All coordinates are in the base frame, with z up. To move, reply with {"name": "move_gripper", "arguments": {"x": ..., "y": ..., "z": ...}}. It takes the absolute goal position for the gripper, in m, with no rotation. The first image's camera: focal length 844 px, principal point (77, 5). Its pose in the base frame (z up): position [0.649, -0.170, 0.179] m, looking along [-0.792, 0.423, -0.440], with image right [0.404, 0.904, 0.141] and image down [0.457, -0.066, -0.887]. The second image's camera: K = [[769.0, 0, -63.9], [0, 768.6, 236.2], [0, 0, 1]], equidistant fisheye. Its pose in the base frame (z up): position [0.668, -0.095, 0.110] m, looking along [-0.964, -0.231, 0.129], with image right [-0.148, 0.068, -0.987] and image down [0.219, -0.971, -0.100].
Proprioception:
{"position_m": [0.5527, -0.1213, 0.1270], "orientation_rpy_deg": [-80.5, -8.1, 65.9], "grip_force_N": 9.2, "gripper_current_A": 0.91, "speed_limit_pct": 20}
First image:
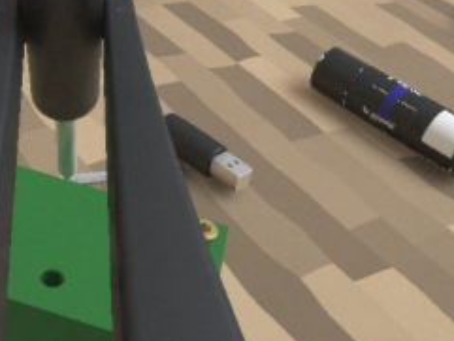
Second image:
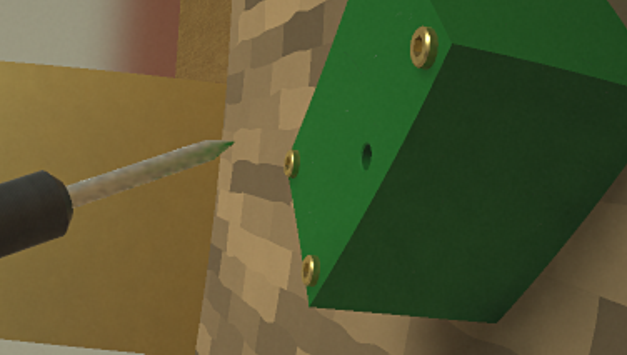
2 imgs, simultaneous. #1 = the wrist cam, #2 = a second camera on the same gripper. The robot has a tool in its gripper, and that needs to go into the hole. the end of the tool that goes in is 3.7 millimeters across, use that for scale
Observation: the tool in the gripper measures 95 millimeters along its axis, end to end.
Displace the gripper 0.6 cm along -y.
{"name": "move_gripper", "arguments": {"x": 0.5527, "y": -0.1273, "z": 0.1270}}

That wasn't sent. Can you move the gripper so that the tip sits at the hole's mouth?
{"name": "move_gripper", "arguments": {"x": 0.5524, "y": -0.1209, "z": 0.1008}}
